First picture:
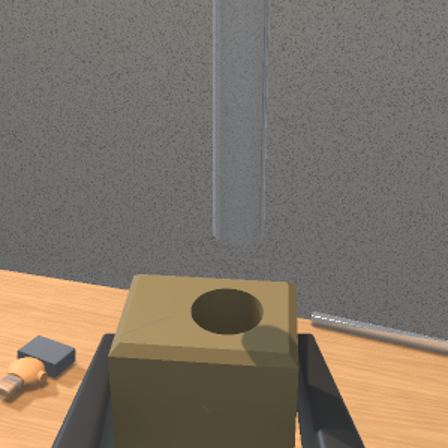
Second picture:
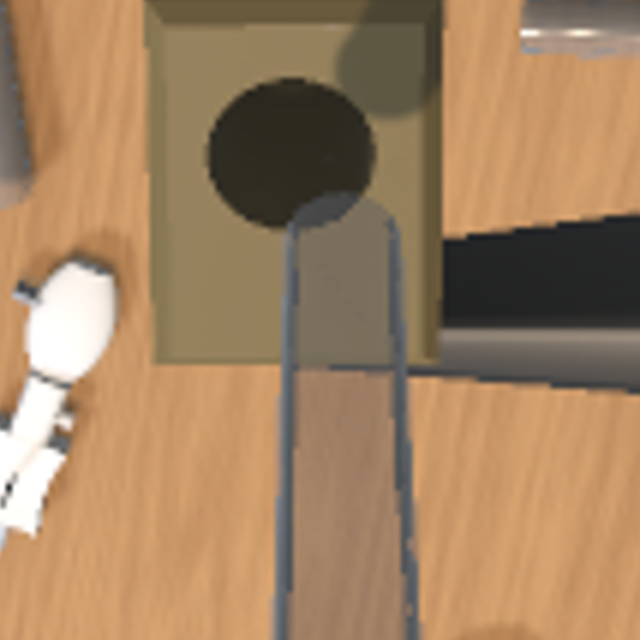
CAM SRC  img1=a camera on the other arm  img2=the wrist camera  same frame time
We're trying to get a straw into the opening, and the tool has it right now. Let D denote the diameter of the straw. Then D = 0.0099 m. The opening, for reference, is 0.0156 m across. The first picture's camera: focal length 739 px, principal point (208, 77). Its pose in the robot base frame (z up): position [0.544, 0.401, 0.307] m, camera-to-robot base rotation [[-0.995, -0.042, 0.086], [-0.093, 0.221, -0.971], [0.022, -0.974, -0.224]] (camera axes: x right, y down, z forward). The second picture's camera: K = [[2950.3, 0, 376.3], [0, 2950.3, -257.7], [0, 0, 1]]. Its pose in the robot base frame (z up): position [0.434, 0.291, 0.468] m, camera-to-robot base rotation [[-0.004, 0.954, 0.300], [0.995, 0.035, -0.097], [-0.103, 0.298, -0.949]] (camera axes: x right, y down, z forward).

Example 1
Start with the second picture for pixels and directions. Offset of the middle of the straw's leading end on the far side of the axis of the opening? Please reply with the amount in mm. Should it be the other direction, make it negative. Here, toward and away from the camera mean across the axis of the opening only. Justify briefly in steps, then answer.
The second picture: tip at (342, 245), opening at (291, 155)
The first picture: tip at (238, 232), opening at (227, 310)
Let g be the gap along the axis, d the offset away from the second picture's camera, and s the offset to the right in the second picture
s ≈ 4.5 mm
In the second picture it looks 7.5 mm out along the axis: 0.44 g + 0.9 d - 0.02 s = 7.5
In the first picture it looks 14.7 mm out along the axis: 0.79 g + 0.04 d - 0.61 s = 14.7
Solving: g = 22.2 mm, d = -2.4 mm
Final answer: -2.4
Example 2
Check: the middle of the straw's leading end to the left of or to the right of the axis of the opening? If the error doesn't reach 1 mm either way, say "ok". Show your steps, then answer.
Tip at (342, 245), opening at (291, 155)
Gap along the axis ≈ 22.1 mm
Pushed straight in, it lands at (340, 131)
Its miss has a component of 49.1 px right
Scale that way ≈ 10.9 px/mm
Offset = 49.1 / 10.9 = 4.5 mm
Final answer: Right
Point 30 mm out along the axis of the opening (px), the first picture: (228, 185)
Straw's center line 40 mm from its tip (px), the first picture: (240, 38)
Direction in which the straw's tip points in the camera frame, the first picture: [0.00, 0.94, 0.34]
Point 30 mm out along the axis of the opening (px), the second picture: (288, 318)
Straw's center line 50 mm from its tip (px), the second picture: (346, 593)
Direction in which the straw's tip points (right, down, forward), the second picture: [-0.02, -0.31, 0.95]
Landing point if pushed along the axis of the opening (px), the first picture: (237, 325)
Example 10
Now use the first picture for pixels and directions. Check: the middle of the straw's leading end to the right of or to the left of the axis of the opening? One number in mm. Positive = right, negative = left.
2.2
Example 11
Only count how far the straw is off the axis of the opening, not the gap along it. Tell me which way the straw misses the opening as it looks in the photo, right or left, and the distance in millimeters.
Right, 2.2 millimeters
